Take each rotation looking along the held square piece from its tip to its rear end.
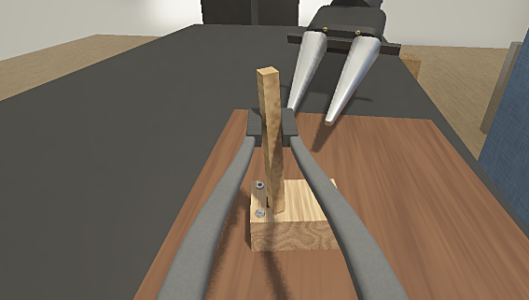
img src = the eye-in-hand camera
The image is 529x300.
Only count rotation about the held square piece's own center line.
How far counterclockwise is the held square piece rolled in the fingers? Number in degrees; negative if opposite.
-22.0
